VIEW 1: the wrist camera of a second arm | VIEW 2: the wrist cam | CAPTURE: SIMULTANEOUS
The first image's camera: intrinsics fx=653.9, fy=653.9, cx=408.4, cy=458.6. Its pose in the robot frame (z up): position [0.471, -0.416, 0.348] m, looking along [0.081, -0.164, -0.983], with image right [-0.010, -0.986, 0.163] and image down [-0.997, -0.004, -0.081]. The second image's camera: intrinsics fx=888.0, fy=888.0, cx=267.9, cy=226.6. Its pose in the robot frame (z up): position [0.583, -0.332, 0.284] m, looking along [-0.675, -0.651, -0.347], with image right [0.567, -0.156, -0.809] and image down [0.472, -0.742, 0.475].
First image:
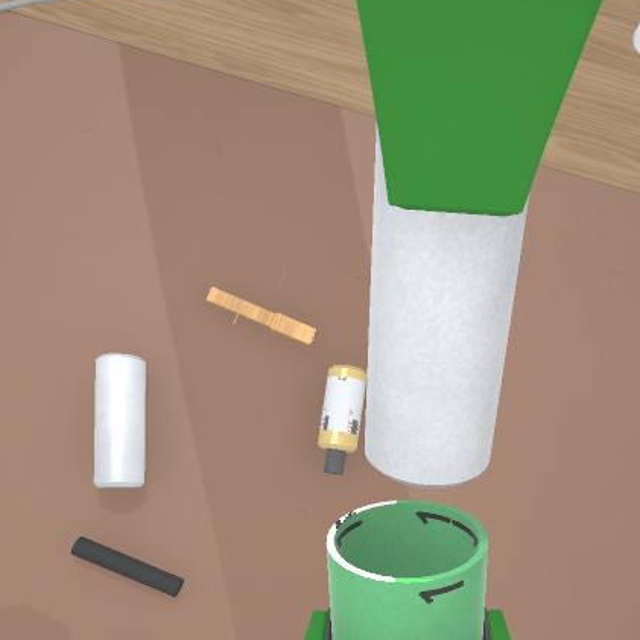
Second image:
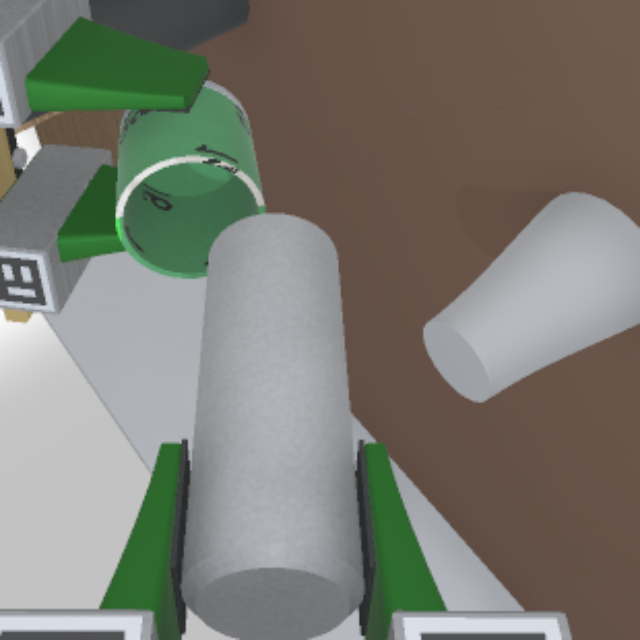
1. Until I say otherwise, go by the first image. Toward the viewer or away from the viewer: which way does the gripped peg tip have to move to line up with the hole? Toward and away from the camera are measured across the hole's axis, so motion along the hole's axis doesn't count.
Toward
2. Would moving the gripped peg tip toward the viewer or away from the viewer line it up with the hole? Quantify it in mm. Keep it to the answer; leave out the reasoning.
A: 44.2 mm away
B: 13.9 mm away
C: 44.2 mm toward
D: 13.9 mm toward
D
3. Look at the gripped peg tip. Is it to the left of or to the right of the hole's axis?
Right
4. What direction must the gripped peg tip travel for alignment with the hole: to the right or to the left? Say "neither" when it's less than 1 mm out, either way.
Left
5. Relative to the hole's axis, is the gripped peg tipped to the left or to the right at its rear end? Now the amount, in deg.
Right, 4 degrees
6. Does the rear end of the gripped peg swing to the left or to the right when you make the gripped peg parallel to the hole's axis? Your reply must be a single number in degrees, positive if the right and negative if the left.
-4
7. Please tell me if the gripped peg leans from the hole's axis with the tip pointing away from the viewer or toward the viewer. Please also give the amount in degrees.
Away, 7 degrees
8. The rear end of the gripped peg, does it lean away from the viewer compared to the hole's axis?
No
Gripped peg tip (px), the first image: (426, 460)
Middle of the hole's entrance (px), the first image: (407, 536)
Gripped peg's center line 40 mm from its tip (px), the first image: (447, 233)
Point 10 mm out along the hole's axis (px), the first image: (407, 482)
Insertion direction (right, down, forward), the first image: [0.00, 0.92, 0.40]
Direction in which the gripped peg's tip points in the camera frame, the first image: [-0.07, 0.86, 0.50]
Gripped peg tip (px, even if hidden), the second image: (273, 256)
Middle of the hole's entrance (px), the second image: (191, 220)
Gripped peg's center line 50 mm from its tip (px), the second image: (272, 507)
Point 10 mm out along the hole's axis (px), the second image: (193, 254)
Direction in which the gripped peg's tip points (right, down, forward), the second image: [0.01, -0.64, 0.76]
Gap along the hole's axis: 7.9 mm
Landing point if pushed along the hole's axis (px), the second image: (268, 229)
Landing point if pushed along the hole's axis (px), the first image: (425, 499)
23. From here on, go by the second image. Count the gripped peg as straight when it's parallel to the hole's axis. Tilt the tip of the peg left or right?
Left
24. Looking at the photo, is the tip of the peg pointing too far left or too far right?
It's pointing too far right.
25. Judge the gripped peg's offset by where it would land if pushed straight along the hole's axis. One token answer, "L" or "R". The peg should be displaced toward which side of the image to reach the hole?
L
